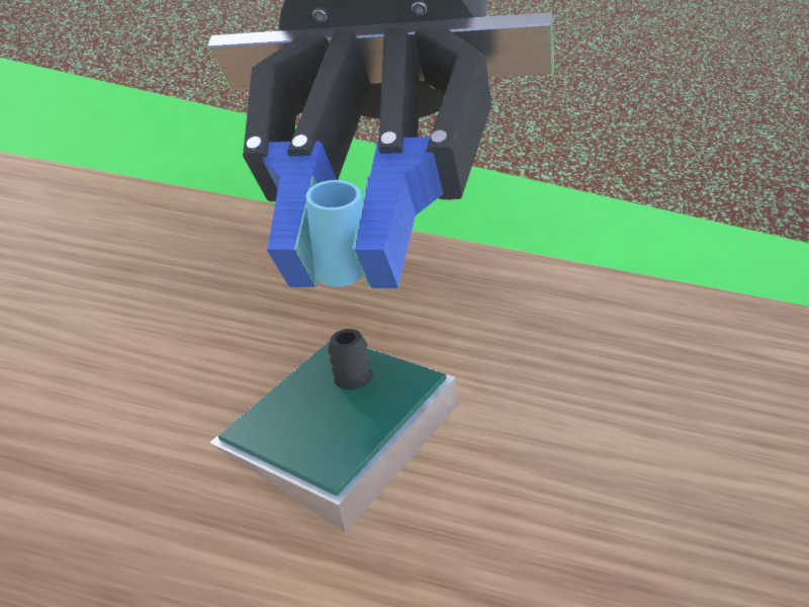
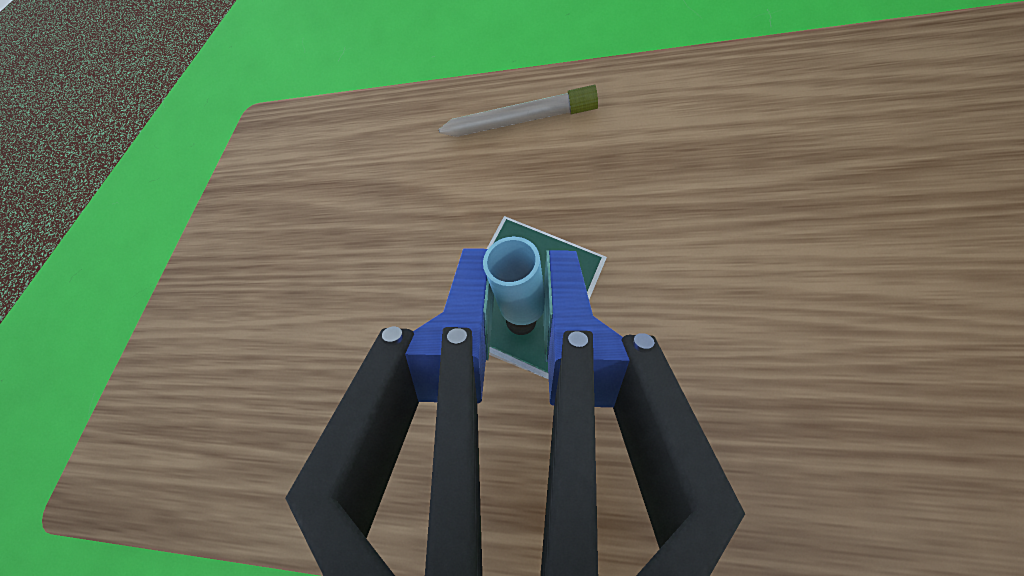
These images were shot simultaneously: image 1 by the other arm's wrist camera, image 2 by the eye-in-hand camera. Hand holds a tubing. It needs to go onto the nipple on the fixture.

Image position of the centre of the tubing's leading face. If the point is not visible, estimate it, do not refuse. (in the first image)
(339, 271)

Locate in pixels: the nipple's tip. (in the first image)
(345, 337)

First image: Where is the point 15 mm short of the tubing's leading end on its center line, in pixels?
(336, 230)

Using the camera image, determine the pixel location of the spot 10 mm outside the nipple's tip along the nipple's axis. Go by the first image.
(340, 311)

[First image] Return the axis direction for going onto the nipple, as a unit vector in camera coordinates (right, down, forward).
[0.12, 0.83, 0.54]

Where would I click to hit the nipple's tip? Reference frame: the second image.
(521, 308)

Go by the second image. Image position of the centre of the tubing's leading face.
(522, 303)

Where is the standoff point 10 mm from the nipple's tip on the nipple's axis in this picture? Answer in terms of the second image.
(522, 299)

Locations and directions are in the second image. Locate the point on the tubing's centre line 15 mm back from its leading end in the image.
(516, 282)

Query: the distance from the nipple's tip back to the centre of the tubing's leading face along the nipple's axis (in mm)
20.9 mm

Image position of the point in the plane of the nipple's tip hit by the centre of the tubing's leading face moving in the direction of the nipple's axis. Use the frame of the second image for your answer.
(521, 321)

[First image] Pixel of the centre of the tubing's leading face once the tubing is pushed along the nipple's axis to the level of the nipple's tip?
(350, 328)

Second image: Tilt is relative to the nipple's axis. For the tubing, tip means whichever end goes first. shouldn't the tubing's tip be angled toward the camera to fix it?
no

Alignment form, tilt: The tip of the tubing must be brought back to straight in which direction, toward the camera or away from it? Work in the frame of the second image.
The tip must be brought back 6° away from the camera.

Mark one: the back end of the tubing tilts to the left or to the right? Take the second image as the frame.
left

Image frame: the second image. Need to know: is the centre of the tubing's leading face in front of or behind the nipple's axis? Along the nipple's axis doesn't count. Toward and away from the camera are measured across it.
in front

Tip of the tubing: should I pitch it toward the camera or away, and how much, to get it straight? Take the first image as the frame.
Toward, 8°

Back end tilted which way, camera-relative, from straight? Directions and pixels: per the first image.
Toward the camera.

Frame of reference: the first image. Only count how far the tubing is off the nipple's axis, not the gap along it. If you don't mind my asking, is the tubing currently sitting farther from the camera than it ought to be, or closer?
farther

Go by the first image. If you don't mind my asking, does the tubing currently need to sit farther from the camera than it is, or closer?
closer
